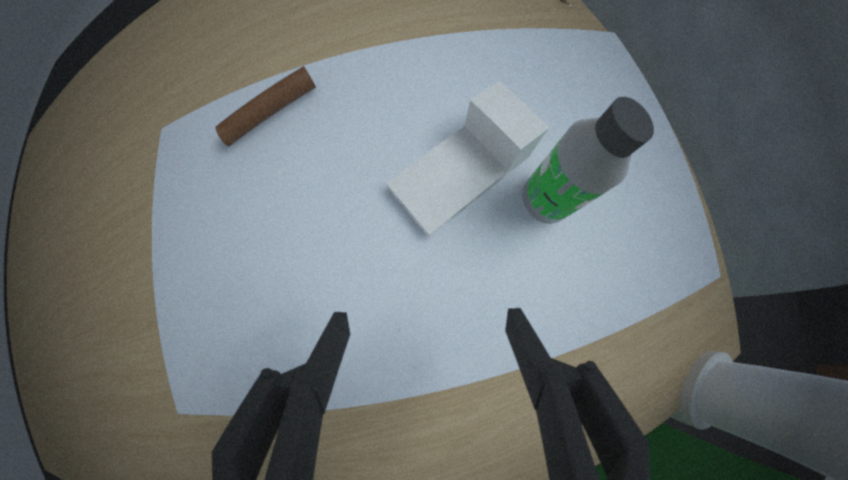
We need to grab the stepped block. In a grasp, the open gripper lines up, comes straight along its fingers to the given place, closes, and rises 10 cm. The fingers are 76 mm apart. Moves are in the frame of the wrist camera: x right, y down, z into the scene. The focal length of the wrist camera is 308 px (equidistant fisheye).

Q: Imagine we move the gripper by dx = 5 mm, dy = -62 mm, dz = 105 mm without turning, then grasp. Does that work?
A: No.

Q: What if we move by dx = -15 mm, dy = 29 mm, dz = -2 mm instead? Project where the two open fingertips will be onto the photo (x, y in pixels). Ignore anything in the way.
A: [322, 376] and [473, 377]

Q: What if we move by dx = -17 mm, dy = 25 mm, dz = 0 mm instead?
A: [319, 367] and [469, 368]

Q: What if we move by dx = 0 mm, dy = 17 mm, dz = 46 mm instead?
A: [366, 329] and [486, 327]

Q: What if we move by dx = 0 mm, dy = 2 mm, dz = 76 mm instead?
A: [373, 299] and [478, 296]
